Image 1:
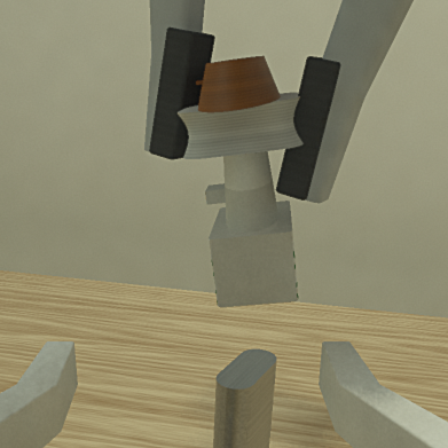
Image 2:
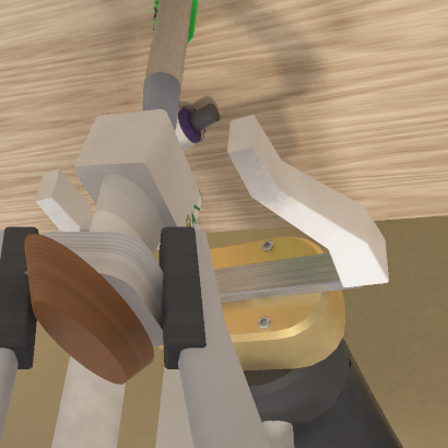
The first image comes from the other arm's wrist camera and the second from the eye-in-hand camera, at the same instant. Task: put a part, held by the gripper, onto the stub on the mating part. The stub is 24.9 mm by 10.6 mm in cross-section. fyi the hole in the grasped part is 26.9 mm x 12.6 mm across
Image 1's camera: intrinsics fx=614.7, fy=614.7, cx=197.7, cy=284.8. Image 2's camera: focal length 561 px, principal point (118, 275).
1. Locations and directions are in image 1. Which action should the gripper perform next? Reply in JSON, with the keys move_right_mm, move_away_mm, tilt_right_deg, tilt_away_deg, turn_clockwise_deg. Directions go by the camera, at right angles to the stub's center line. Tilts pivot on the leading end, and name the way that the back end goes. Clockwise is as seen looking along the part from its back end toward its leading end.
{"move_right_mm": -1.6, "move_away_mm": -3.0, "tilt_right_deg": 10, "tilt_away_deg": -1, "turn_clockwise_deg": 23}
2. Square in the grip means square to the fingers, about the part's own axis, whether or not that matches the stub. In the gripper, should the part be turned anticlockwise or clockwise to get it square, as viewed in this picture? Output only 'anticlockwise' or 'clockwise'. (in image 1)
clockwise
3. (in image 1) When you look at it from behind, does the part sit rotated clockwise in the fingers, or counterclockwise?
counterclockwise
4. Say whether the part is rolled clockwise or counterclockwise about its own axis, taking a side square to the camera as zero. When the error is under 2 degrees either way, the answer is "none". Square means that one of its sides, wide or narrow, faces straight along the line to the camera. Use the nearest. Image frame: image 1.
clockwise
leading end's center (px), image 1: (259, 281)
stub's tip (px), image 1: (247, 367)
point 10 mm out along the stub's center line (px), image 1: (249, 335)
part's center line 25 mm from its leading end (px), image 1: (249, 189)
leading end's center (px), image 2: (152, 160)
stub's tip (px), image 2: (160, 107)
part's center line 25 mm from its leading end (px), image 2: (124, 235)
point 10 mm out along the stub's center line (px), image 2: (156, 131)
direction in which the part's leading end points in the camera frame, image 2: [0.30, -0.83, 0.46]
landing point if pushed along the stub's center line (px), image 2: (161, 98)
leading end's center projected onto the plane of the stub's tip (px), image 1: (253, 363)
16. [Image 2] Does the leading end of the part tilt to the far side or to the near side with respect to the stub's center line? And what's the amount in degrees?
3 degrees to the near side
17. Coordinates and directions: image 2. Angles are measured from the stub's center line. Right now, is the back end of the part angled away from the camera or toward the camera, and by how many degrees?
Away from the camera, 3 degrees
